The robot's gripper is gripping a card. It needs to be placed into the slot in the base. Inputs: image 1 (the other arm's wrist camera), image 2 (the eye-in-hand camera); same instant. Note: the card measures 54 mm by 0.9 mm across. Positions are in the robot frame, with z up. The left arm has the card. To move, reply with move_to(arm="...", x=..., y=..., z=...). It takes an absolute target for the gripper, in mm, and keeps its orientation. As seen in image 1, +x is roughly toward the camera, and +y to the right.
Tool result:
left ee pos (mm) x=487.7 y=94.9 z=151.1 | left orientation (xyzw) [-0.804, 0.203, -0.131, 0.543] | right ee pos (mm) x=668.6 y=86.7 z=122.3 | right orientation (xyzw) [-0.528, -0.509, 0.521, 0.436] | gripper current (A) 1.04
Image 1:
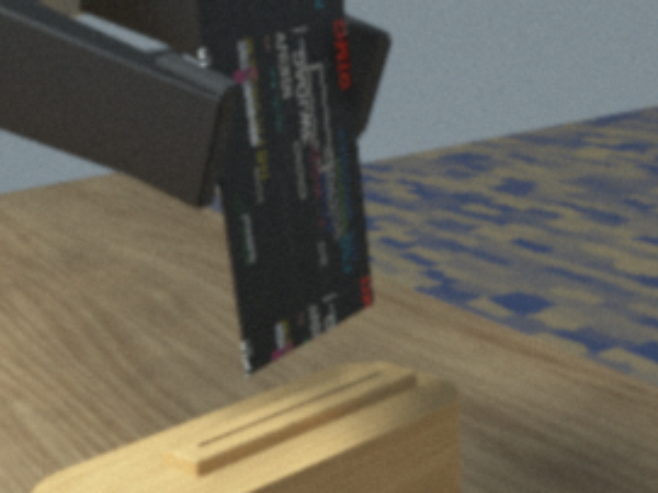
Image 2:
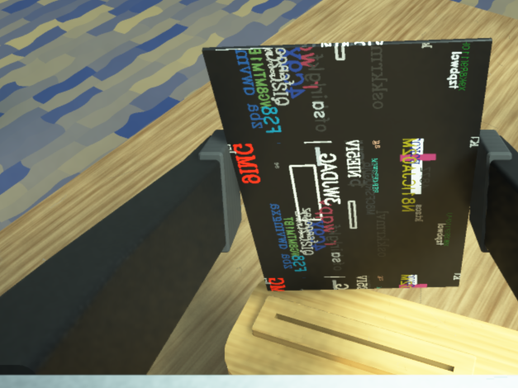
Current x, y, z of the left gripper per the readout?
x=487.7 y=94.9 z=151.1

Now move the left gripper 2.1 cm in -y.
move_to(arm="left", x=487.7, y=73.9, z=151.1)

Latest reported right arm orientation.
[-0.528, -0.509, 0.521, 0.436]
